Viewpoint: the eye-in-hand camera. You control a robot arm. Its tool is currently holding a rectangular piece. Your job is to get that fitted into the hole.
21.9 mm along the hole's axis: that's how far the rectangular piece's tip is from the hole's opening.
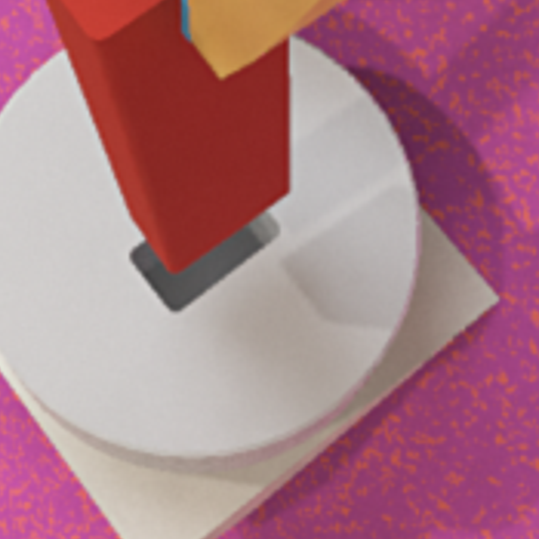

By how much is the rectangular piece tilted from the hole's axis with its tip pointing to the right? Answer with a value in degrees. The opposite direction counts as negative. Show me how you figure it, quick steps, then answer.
Tip at (210, 200)
50 mm back along its center line: (188, 86)
If it were straight, that would be at (213, 91)
The difference has a component of 25.4 px to the left
At about 8.64 px/mm, that's 25.4 / 8.64 = 2.9 mm
Its rear end leans asin(2.9 / 50) = 3° that way, so its tip points to the right
So: 3
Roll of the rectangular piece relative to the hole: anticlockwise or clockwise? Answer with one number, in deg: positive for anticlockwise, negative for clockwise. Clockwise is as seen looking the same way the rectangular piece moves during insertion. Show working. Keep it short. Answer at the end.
Across its tip, its midline runs from (149, 244) to (270, 158)
Matched to the hole, that would run from (150, 246) to (268, 155)
So it's rolled about 2° clockwise
So: -2
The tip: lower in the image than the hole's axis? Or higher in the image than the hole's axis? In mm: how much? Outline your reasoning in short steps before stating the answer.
Tip at (210, 200), hole at (205, 242)
Gap along the axis ≈ 21.9 mm
Pushed straight in, it lands at (209, 235)
Its miss has a component of 7.1 px toward the top of the picture
Scale that way ≈ 6.18 px/mm
Offset = 7.1 / 6.18 = 1.1 mm
So: Higher, 1.1 mm
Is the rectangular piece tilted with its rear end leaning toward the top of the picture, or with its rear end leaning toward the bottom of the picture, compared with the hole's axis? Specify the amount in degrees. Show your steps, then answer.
Tip at (210, 200)
50 mm back along its center line: (188, 86)
If it were straight, that would be at (213, 91)
The difference has a component of 4.9 px toward the top of the picture
At about 8.18 px/mm, that's 4.9 / 8.18 = 0.6 mm
Its rear end leans asin(0.6 / 50) = 1° that way, so its tip points toward the bottom of the picture
So: Up, 1 degree
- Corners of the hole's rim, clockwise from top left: (125, 254), (236, 170), (285, 231), (173, 317)
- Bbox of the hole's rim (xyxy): [125, 170, 285, 317]
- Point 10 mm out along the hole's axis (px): (205, 227)
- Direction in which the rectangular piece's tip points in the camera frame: [0.08, 0.35, 0.93]
